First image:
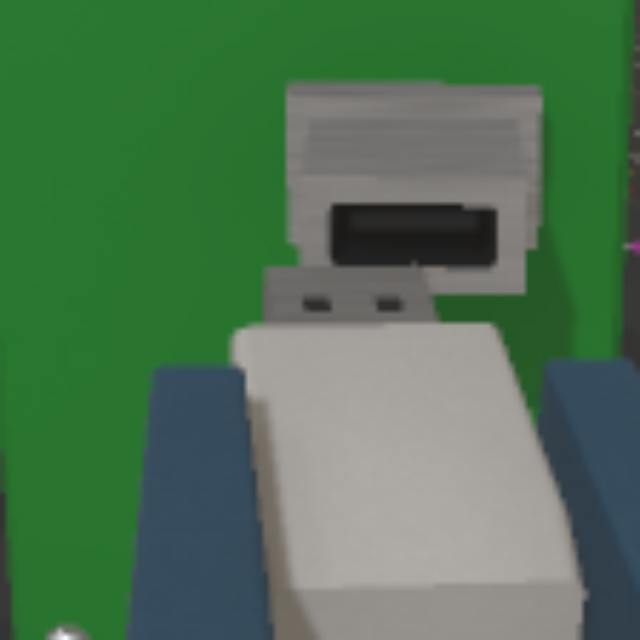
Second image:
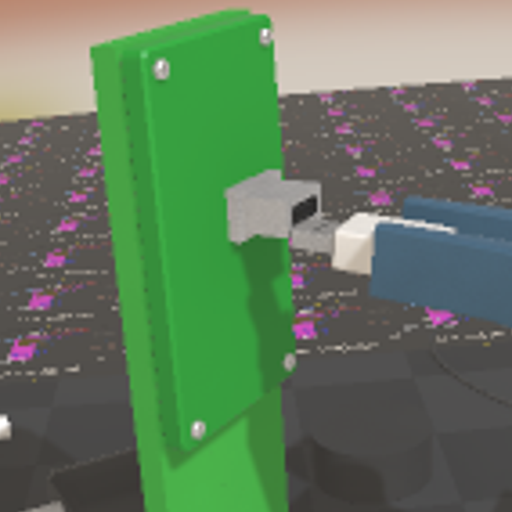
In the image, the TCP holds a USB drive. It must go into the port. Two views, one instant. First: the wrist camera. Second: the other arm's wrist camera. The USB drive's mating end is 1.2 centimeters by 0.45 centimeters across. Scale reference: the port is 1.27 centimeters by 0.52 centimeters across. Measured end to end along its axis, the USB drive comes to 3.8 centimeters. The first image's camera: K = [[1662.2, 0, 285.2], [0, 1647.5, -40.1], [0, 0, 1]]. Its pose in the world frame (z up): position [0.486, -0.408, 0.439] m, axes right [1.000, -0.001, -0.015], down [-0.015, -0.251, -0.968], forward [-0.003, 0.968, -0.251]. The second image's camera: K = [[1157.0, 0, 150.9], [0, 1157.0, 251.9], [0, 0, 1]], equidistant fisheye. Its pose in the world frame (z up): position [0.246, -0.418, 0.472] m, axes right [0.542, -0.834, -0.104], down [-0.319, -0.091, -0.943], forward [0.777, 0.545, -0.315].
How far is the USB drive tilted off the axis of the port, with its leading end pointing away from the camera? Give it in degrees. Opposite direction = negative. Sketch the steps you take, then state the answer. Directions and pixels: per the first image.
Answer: Leading end at (342, 289)
30 mm back along its center line: (402, 555)
If it were straight, that would be at (321, 513)
The difference has a component of 41.3 px away from the camera
At about 14.76 px/mm, that's 41.3 / 14.76 = 2.8 mm
Its rear end leans asin(2.8 / 30) = 5° that way, so its leading end points towards the camera
=> -5
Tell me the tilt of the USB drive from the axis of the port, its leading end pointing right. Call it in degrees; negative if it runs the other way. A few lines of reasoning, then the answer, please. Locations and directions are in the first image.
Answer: Leading end at (342, 289)
30 mm back along its center line: (402, 555)
If it were straight, that would be at (321, 513)
The difference has a component of 82.9 px right
At about 16.96 px/mm, that's 82.9 / 16.96 = 4.9 mm
Its rear end leans asin(4.9 / 30) = 9° that way, so its leading end points left
=> -9
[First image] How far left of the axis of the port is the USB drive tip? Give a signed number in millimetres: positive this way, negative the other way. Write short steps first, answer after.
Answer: Leading end at (342, 289), port at (412, 235)
Gap along the axis ≈ 1.3 mm
Pushed straight in, it lands at (342, 282)
Its miss has a component of 68.0 px left
Scale that way ≈ 13.09 px/mm
Offset = 68.0 / 13.09 = 5.2 mm
=> 5.2
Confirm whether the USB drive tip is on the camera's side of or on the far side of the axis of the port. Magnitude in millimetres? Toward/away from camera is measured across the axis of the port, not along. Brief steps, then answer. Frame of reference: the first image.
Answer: The first image: leading end at (342, 289), port at (412, 235)
The second image: leading end at (299, 232), port at (304, 210)
Let g be the gap along the axis, d the offset away from the first image's camera, and s the offset to the right in the first image
s ≈ -5.2 mm
In the first image it looks 4.1 mm out along the axis: 0.41 g + 0.91 d + 0.05 s = 4.1
In the second image it looks -0.7 mm out along the axis: 0.87 g + 0.15 d + 0.47 s = -0.7
Solving: g = 1.3 mm, d = 4.2 mm
=> 4.2 mm to the far side
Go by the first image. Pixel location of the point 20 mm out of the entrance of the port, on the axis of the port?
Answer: (413, 362)
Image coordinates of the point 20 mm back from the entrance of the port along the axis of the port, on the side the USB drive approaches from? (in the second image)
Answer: (375, 218)
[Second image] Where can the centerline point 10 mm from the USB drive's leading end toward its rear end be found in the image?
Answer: (337, 238)
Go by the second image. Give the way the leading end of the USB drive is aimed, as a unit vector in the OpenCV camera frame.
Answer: [-0.88, -0.16, 0.44]
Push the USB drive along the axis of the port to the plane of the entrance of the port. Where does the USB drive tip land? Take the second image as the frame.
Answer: (294, 231)
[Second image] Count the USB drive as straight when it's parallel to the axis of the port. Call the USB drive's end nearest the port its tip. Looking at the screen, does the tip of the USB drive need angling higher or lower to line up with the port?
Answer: Lower
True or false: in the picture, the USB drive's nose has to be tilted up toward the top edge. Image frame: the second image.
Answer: False
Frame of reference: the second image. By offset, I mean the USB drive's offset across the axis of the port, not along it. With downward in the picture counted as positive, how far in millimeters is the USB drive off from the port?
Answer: +5.6 mm
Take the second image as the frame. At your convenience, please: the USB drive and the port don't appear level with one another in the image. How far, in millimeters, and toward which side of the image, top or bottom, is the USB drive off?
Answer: Toward the bottom, 5.6 mm
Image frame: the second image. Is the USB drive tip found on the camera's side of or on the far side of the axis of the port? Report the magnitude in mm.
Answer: 3.7 mm to the camera's side
